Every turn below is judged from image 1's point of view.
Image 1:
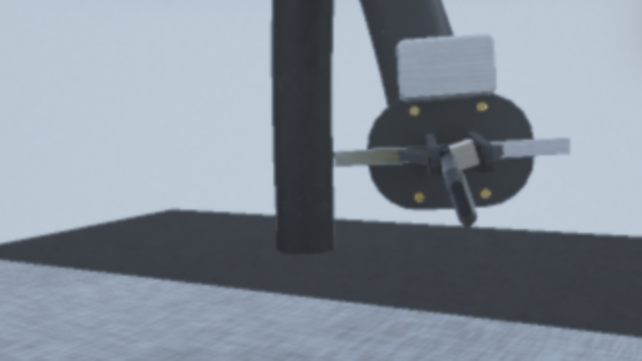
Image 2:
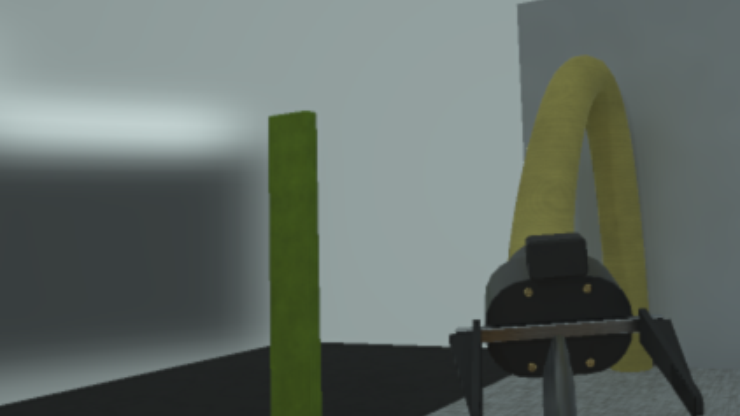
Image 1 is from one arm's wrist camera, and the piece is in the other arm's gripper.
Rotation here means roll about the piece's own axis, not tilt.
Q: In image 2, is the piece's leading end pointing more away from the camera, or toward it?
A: Away
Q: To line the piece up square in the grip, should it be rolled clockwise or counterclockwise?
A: Clockwise
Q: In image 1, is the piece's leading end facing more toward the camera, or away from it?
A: Toward
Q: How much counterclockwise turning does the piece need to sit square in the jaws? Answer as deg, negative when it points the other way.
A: -16
